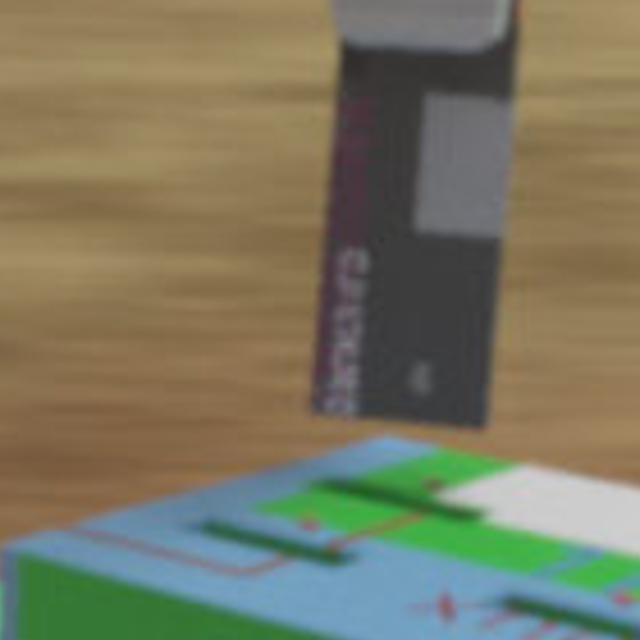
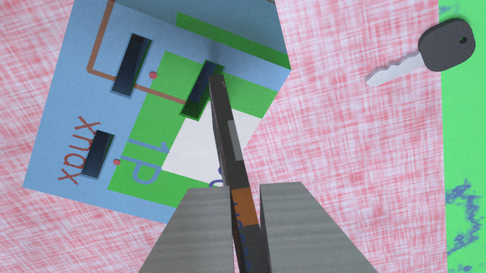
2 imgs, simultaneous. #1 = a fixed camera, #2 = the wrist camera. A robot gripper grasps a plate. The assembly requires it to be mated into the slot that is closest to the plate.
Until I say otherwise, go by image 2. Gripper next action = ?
Tilt the plate's back end 6° left, pivoting on its tip. Turn it 27° clockwise, as seen from its back end. Move the plate 4 mm left and 1 mm farther from the camera. Then guide it straight in.
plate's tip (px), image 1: (398, 421)
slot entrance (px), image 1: (397, 498)
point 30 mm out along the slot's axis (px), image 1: (412, 166)
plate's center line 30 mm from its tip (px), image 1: (425, 93)
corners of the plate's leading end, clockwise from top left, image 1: (308, 414), (315, 410), (488, 427), (484, 432)
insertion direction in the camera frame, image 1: [-0.05, 0.99, 0.09]
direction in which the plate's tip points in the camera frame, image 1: [-0.08, 1.00, -0.01]
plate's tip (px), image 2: (217, 102)
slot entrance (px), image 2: (201, 91)
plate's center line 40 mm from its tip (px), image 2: (244, 228)
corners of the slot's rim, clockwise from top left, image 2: (206, 61), (224, 67), (197, 119), (180, 114)
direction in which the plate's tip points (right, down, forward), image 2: [-0.16, -0.64, 0.75]
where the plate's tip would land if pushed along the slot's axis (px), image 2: (217, 88)
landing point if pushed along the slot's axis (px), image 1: (396, 486)
